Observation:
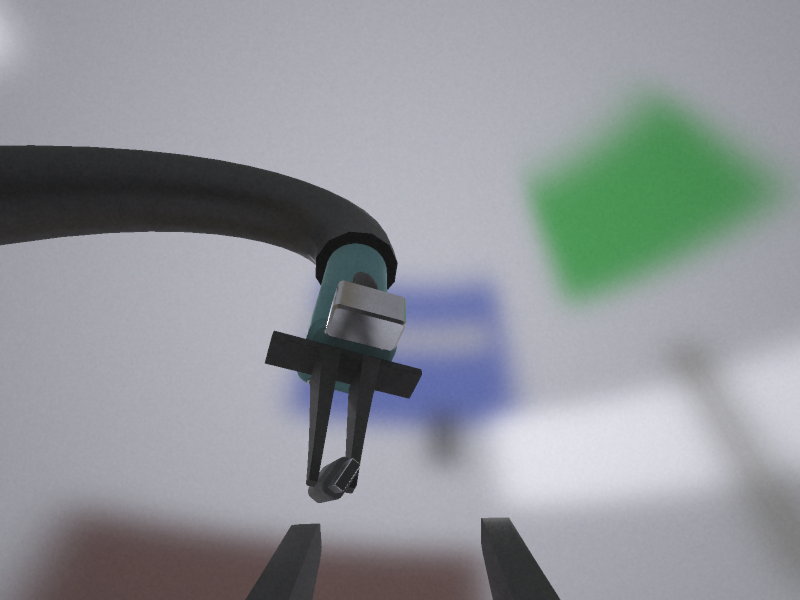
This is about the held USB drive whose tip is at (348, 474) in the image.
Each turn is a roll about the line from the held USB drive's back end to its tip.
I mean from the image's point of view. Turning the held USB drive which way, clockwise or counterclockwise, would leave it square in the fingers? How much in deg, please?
counterclockwise, 26 deg
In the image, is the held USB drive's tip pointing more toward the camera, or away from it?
toward
